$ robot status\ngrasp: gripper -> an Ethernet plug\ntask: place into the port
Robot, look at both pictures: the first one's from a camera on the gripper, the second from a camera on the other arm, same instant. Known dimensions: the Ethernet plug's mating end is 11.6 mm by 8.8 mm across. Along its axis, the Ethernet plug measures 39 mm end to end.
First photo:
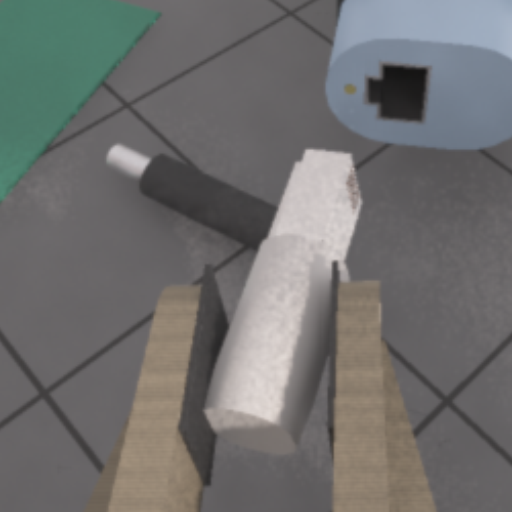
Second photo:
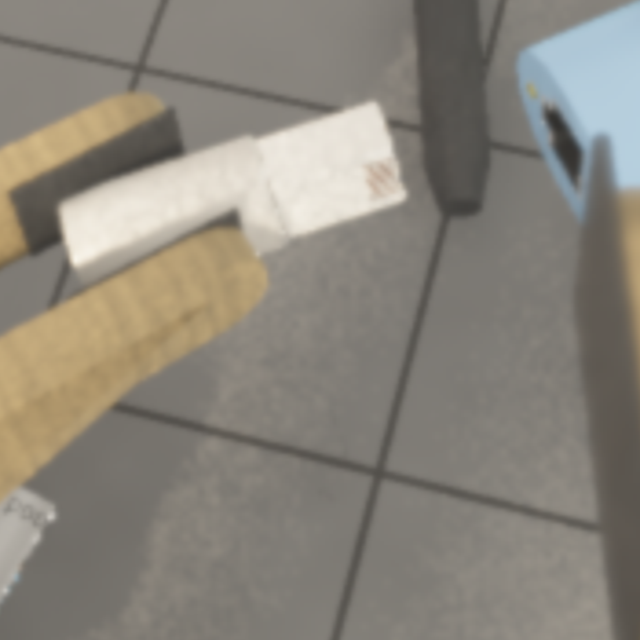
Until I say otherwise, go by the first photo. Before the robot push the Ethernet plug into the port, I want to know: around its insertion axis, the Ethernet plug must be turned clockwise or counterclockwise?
Clockwise

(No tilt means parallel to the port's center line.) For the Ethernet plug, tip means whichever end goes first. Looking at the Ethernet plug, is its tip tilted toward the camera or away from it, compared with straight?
toward

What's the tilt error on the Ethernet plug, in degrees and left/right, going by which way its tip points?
7° right

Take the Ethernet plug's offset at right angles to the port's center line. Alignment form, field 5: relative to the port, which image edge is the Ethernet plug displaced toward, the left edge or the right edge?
Left edge
